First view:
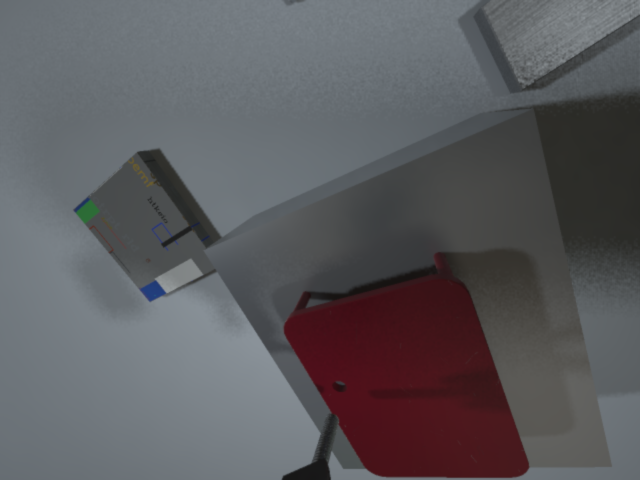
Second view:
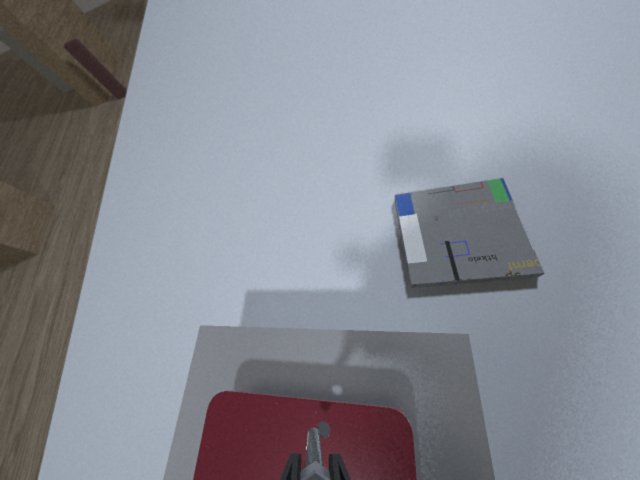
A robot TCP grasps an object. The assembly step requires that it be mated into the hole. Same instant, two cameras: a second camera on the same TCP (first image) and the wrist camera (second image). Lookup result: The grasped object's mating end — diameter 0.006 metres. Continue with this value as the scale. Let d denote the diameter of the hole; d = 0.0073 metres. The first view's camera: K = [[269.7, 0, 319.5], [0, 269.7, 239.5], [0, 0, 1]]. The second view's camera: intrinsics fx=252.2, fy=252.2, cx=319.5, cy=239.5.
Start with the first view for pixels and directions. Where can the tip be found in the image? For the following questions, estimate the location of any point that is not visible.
[332, 419]
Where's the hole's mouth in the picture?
[339, 386]
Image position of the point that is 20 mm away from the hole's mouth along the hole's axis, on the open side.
[331, 429]
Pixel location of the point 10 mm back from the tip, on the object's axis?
[327, 437]
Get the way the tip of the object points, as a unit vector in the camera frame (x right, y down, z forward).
[0.26, -0.10, 0.96]
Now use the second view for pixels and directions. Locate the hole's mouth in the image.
[323, 430]
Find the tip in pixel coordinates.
[313, 434]
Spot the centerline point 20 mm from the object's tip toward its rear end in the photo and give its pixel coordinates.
[314, 455]
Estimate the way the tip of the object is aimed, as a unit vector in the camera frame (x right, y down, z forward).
[-0.04, 0.32, 0.95]
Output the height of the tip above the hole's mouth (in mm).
15.0
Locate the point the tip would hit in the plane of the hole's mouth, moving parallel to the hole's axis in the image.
[321, 427]
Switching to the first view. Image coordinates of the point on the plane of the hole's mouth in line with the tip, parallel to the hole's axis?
[338, 388]
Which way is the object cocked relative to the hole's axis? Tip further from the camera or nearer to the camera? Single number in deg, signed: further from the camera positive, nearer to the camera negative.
16.8
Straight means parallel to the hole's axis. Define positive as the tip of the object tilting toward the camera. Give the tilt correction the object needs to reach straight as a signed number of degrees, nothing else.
16.8
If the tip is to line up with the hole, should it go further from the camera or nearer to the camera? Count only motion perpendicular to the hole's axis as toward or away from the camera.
Nearer
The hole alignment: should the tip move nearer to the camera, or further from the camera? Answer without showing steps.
Nearer
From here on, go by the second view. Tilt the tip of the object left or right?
Right
